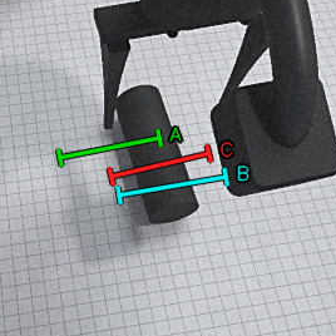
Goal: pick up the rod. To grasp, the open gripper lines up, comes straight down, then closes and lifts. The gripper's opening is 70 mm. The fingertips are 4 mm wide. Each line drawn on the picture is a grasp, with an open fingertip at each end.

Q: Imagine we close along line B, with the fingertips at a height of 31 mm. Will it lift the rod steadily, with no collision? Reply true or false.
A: false
